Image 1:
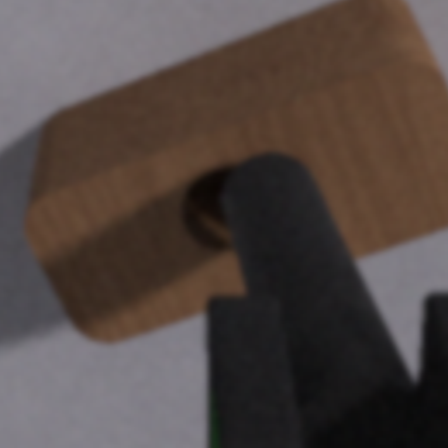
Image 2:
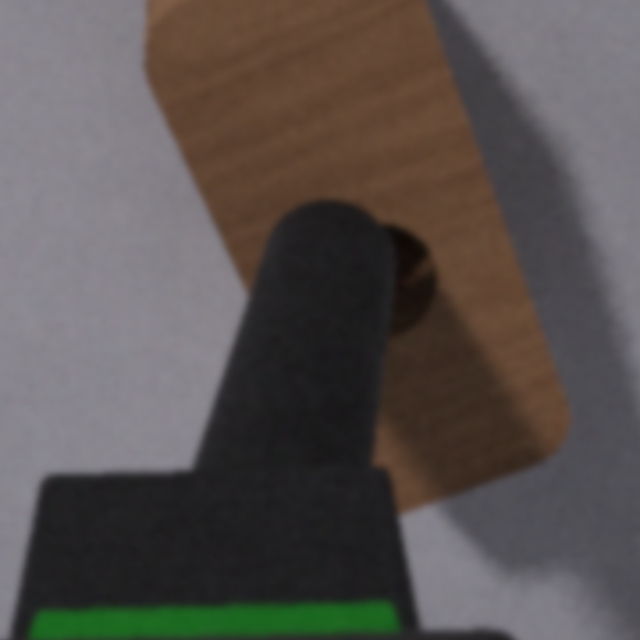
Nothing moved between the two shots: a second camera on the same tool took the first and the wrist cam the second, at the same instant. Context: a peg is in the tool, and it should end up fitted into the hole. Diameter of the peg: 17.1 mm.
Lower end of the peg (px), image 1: (270,197)
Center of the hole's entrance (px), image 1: (229,210)
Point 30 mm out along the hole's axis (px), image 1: (238,296)
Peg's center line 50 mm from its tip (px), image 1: (309,302)
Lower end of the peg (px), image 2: (329,262)
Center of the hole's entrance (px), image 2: (372,284)
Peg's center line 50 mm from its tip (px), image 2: (286,457)
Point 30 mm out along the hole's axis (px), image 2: (402,393)
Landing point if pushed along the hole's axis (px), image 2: (324,238)
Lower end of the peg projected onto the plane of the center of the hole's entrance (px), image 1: (267,178)
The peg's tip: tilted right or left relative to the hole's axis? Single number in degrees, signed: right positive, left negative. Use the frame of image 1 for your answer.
-3
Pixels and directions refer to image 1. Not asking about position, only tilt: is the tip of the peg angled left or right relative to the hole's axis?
Left
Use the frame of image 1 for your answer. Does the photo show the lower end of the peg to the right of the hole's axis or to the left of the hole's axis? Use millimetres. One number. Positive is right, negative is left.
8
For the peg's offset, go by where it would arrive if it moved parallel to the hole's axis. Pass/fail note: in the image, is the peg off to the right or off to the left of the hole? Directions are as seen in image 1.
Off to the right
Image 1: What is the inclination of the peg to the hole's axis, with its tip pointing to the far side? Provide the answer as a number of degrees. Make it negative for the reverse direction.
10
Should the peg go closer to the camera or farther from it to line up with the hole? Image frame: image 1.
Farther
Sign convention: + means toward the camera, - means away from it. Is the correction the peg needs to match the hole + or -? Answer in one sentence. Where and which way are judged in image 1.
The correction is -.
